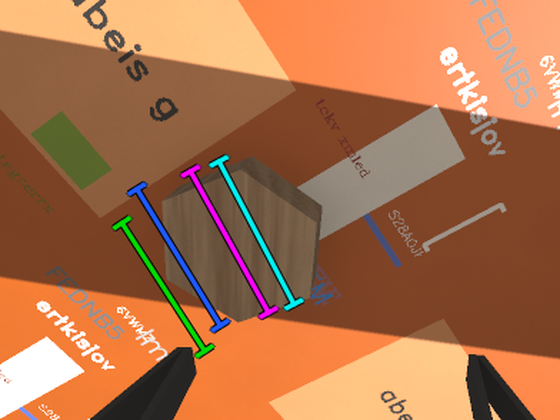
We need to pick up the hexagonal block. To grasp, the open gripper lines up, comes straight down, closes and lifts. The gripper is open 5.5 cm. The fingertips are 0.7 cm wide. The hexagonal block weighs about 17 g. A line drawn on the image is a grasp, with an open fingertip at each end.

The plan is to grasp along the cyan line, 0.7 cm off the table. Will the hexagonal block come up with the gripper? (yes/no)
yes
